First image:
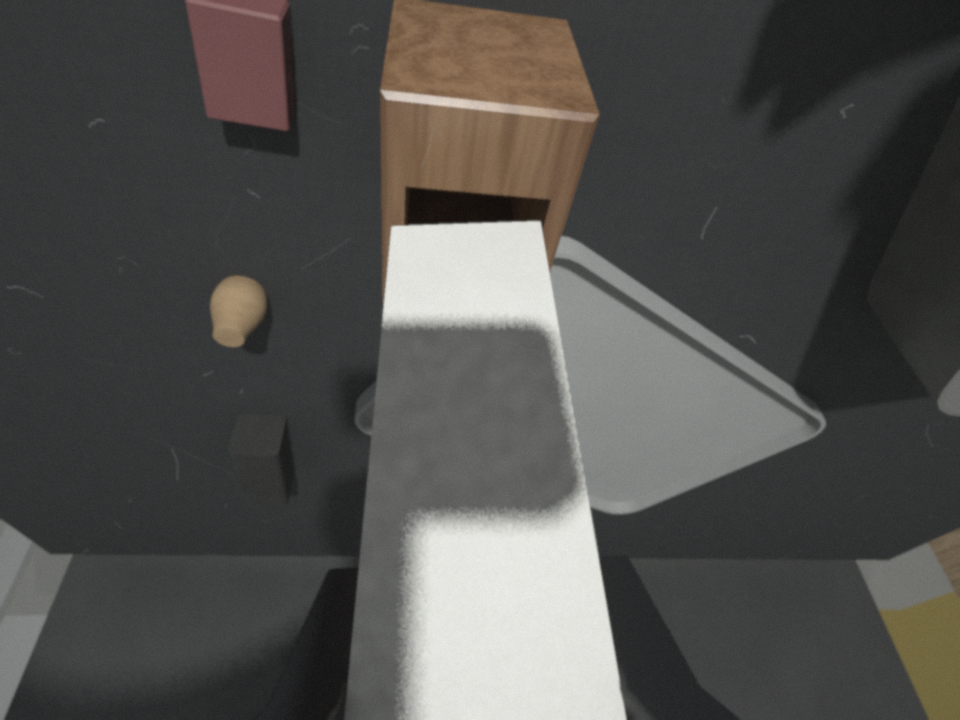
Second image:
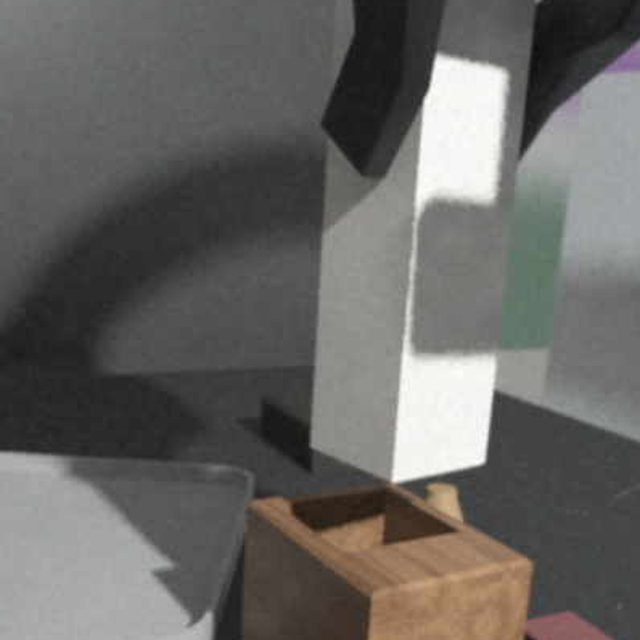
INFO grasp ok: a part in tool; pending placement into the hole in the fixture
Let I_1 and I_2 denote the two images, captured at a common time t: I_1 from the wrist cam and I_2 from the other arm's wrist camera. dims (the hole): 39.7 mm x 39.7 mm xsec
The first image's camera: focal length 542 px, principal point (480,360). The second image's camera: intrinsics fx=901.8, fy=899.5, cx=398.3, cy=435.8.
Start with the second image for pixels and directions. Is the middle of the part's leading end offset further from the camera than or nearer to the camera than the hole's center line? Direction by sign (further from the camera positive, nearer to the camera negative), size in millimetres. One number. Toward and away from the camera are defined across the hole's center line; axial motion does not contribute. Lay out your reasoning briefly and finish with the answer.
The second image: tip at (396,458), hole at (367,517)
The first image: tip at (468,275), hole at (470,249)
Let g be the gap along the axis, d the offset away from the second image's camera, and s the offset to the right in the second image
s ≈ 7.1 mm
In the second image it looks 17.2 mm out along the axis: 0.93 g + 0.36 d - 0.01 s = 17.2
In the first image it looks -1.0 mm across the axis (right is positive): -0.69 d - 0.73 s = -1.0
Solving: g = 20.9 mm, d = -6.1 mm
=> -6.1
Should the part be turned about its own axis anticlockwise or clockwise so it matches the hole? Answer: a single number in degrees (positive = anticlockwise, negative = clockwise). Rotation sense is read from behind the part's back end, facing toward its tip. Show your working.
Across its tip, its midline runs from (352,467) to (437,451)
Matched to the hole, that would run from (347,464) to (442,453)
So it's rolled about 8° anticlockwise
=> -8
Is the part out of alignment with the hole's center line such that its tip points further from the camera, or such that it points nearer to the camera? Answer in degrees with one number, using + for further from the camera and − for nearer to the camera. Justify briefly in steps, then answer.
If it were straight, the part would be seen about 73° from end-on
It's seen about 73° from end-on
Its back end leans 73 - 73 = 0°
=> 0
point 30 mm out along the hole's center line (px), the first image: (474,325)
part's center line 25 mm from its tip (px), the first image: (470,349)
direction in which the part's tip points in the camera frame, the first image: [-0.04, -0.79, 0.62]
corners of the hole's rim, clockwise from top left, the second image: (276,504), (386,488), (461,531), (344,553)
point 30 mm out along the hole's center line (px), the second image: (375,419)
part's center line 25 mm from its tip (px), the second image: (404,372)
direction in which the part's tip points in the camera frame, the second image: [-0.08, 0.96, 0.27]
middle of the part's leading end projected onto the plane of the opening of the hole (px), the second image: (390,527)
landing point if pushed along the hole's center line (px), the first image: (466,224)
